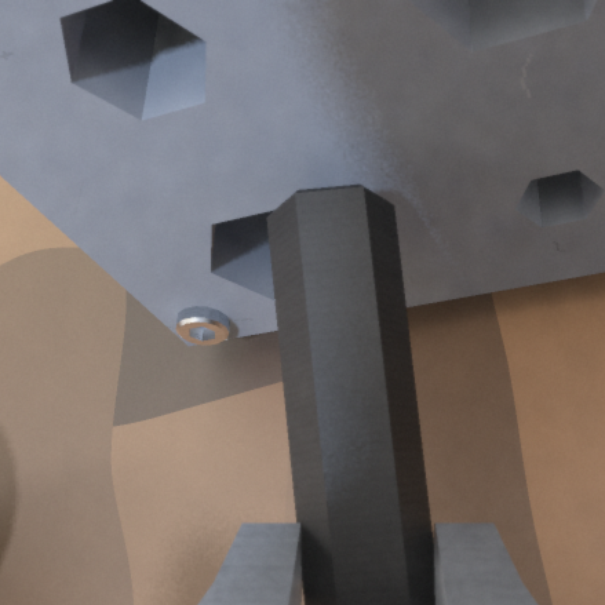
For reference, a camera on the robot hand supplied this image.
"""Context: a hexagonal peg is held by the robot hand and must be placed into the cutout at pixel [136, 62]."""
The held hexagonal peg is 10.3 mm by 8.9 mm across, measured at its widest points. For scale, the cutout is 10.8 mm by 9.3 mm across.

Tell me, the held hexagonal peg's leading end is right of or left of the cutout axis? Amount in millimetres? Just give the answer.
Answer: 15.0 mm right
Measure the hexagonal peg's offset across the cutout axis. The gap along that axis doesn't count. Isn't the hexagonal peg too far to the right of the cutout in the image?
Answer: Yes
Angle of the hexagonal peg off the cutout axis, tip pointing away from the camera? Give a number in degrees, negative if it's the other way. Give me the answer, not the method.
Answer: -16.9
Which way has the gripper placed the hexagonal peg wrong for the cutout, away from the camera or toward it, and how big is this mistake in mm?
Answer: Away from the camera, 8.4 mm.
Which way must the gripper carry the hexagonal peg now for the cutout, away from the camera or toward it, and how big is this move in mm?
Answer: Toward the camera, 8.4 mm.
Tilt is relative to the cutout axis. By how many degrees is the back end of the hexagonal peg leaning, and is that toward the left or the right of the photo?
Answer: 10.2°, toward the right.
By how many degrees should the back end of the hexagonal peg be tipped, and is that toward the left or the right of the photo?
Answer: 10.2°, toward the left.
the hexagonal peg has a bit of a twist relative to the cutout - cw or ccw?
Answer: cw
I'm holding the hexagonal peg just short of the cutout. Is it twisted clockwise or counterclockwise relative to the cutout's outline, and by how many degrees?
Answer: Clockwise, 19.3 degrees.
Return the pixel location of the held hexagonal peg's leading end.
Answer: (330,206)
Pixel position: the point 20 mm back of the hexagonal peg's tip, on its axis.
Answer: (356,455)
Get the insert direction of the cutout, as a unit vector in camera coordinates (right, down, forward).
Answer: [0.01, -0.91, 0.42]
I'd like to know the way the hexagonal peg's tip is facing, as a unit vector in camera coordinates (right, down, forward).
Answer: [-0.11, -0.99, 0.11]
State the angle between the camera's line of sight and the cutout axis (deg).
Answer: 43.8
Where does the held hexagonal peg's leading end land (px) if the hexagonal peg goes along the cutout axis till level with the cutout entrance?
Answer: (331,176)
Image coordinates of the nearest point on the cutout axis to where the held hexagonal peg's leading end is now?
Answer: (130,95)
